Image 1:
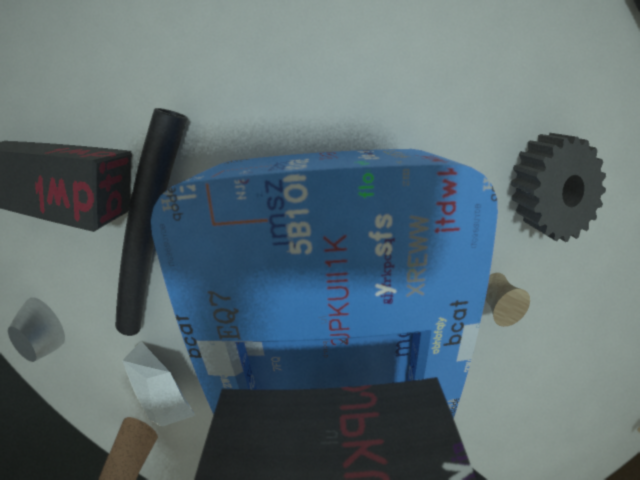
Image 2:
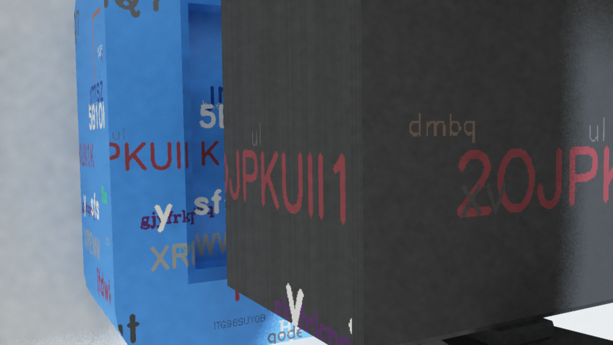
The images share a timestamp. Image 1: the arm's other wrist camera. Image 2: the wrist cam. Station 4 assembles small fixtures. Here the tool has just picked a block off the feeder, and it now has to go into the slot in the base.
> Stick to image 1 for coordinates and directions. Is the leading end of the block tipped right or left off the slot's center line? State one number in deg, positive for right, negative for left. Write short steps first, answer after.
Leading end at (333, 443)
10 mm back along its center line: (334, 475)
If it were straight, that would be at (334, 475)
The difference has a component of 0.2 px right
At about 4.2 px/mm, that's 0.2 / 4.2 = 0.0 mm
Its tail end leans asin(0.0 / 10) = 0° that way
Final answer: 0

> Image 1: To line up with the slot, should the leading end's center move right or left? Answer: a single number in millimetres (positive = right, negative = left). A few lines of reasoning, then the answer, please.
Leading end at (333, 443), slot at (332, 406)
Gap along the axis ≈ 13.1 mm
Pushed straight in, it lands at (332, 406)
Its miss has a component of 0.0 px right
Scale that way ≈ 3.49 px/mm
Offset = 0.0 / 3.49 = 0.0 mm
Final answer: 0.0

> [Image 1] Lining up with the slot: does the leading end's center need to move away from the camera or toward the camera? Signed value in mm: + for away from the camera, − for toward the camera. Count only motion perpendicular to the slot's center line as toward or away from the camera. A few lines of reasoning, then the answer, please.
Image 1: leading end at (333, 443), slot at (332, 406)
Image 2: leading end at (349, 134), slot at (313, 135)
Let g be the gap along the axis, d the offset away from image 1's camera, and s the offset to the right in image 1
s ≈ 0.0 mm
In image 1 it looks 10.3 mm out along the axis: 0.77 g + 0.63 d = 10.3
In image 2 it looks 6.1 mm out along the axis: 0.48 g - 0.88 d - 0.03 s = 6.1
Solving: g = 13.2 mm, d = 0.3 mm
Final answer: -0.3
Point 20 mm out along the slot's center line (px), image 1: (334, 464)
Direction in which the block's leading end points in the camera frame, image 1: [0.00, -0.36, 0.93]
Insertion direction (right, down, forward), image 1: [0.01, -0.36, 0.93]
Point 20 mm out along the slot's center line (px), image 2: (372, 134)
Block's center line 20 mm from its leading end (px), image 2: (421, 133)
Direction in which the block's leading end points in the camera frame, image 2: [-0.47, -0.05, 0.88]
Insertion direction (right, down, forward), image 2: [-0.47, -0.04, 0.88]
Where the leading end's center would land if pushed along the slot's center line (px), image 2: (313, 135)
